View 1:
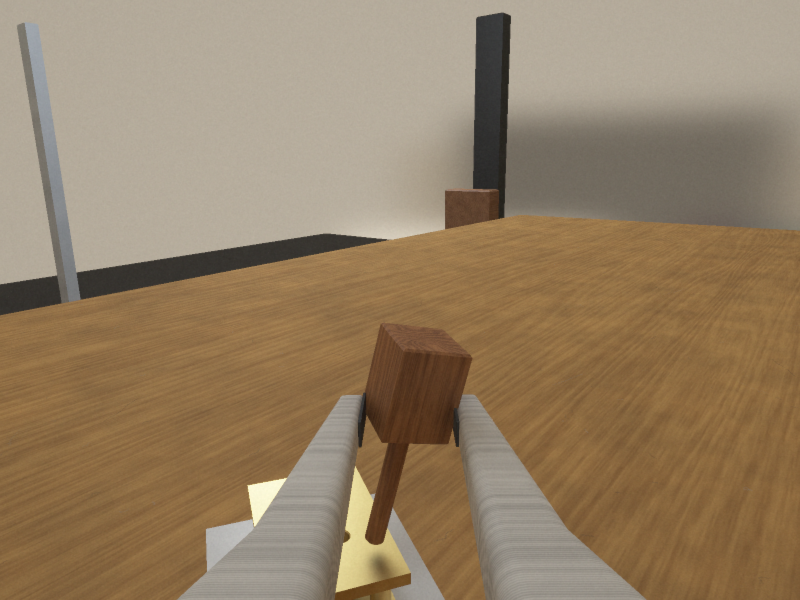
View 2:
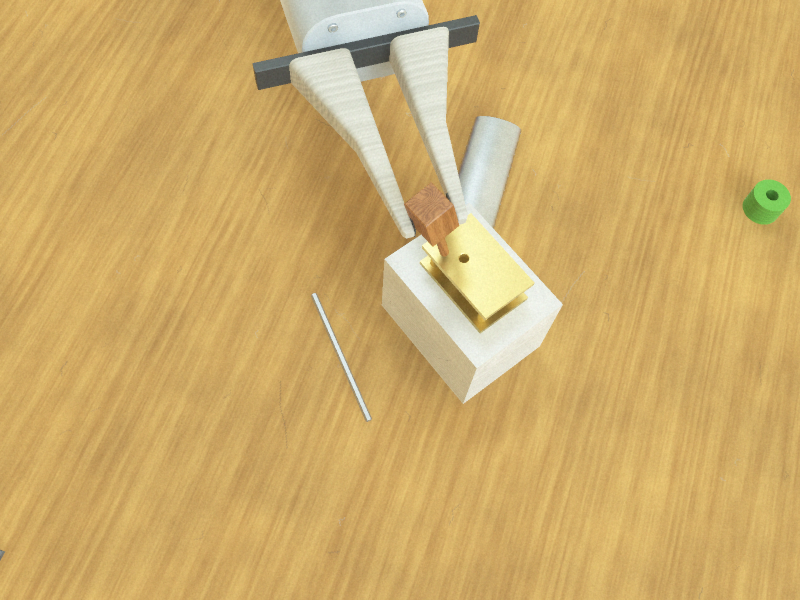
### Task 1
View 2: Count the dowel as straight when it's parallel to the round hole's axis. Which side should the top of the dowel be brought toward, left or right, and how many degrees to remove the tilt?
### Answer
Right, 12°

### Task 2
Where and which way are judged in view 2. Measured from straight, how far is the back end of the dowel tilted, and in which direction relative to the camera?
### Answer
7°, toward the camera

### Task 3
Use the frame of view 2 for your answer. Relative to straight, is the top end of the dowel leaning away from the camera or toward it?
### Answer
It leans 7 degrees toward the camera.

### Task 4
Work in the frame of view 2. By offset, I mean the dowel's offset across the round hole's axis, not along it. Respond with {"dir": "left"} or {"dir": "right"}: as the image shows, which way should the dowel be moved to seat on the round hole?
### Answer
{"dir": "right"}

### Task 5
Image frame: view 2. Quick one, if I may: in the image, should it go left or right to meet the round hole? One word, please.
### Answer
right
